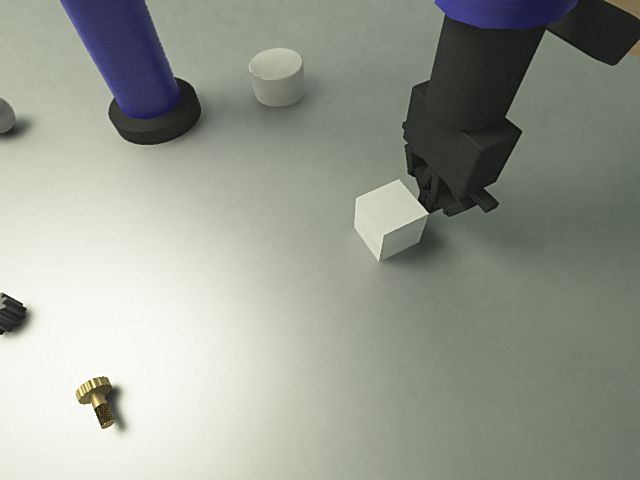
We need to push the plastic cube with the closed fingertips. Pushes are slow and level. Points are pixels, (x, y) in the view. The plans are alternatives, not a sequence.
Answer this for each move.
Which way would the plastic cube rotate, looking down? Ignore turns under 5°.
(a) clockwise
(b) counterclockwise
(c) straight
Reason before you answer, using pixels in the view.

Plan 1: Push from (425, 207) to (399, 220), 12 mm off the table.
Center of mass: (388, 220)
The line of the push goes through the center of mass.
That leaves almost no lever to turn it.
Answer: c

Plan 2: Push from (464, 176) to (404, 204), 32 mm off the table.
Center of mass: (388, 220)
The line of the push goes through the center of mass.
That leaves almost no lever to turn it.
Answer: c
